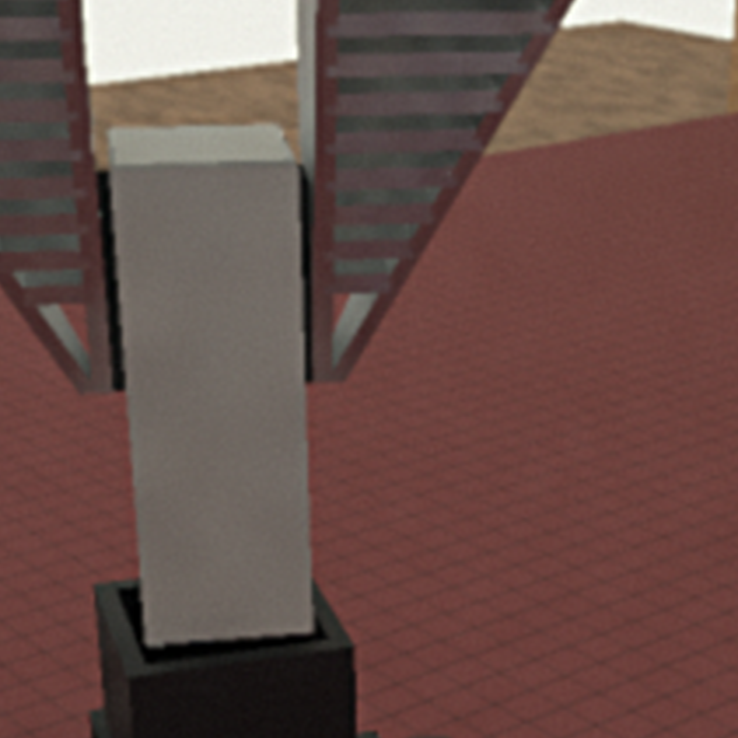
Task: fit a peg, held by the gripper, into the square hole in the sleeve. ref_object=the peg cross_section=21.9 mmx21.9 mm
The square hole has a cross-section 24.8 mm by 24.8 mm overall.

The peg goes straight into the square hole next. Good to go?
No. Roll the peg 8° counterclockwise, as seen from its tail end. Then slide it straight in.
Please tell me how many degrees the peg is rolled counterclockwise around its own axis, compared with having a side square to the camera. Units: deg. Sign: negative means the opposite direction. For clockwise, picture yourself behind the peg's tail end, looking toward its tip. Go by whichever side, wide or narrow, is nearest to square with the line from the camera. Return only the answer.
+2
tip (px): [224, 606]
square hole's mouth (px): [220, 613]
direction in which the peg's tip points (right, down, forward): [-0.02, 0.90, 0.45]
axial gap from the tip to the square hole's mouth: 2 mm
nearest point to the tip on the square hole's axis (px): [219, 603]
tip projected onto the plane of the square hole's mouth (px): [225, 616]
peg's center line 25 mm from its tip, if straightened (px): [215, 434]
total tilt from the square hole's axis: 0°
